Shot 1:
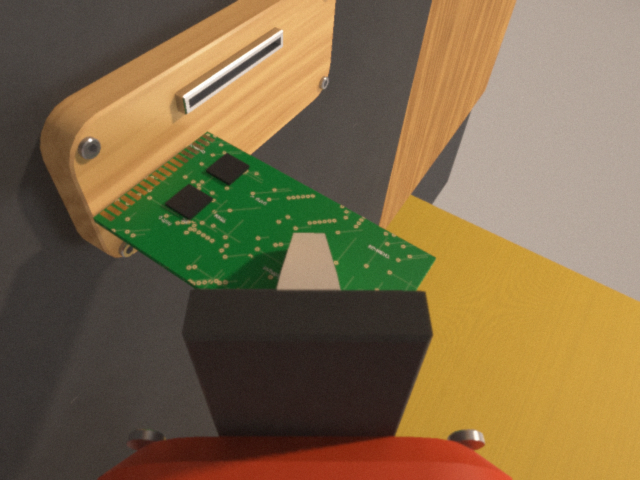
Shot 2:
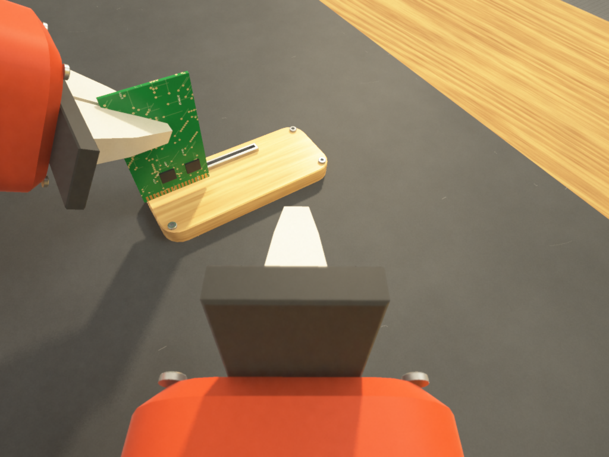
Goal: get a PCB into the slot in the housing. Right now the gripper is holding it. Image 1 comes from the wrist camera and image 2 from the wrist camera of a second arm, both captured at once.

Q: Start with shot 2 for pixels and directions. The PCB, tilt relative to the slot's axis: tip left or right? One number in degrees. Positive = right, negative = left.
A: -1
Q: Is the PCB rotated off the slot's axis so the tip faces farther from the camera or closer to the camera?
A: farther
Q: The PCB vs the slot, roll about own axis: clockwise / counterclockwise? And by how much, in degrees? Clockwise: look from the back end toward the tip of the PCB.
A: 0°
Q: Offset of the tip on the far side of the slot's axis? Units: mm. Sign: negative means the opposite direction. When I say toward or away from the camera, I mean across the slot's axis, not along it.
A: -19
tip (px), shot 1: (155,172)
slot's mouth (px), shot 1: (238,69)
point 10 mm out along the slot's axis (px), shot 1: (268,82)
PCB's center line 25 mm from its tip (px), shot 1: (235,221)
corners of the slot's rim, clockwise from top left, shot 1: (188,99), (281,36), (281,44), (189,108)
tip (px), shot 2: (177,188)
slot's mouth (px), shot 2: (226,156)
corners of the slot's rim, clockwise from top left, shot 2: (195,167), (253,144), (255,146), (197,169)
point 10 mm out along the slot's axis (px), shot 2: (224,144)
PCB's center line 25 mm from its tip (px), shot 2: (167,157)
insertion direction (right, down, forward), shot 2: [-0.05, 0.58, 0.81]
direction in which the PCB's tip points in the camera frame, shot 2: [-0.08, 0.54, 0.84]
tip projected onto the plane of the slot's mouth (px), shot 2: (178,189)
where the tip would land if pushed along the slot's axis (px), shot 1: (151,170)
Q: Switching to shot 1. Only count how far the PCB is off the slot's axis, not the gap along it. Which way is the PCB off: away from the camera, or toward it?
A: toward
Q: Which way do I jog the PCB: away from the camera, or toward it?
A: away
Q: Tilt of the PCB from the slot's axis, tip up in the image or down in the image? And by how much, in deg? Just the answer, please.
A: 2° up
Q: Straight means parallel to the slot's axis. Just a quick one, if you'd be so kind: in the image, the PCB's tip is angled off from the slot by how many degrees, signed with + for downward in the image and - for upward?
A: -2°
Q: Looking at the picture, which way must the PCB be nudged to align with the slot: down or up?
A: Up
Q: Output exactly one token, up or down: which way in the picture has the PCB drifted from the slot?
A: down
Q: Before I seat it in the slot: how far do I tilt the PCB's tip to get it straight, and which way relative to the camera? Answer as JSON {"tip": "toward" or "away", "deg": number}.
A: {"tip": "away", "deg": 2}
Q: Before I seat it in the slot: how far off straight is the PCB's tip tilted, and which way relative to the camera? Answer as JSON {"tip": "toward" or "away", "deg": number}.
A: {"tip": "toward", "deg": 2}
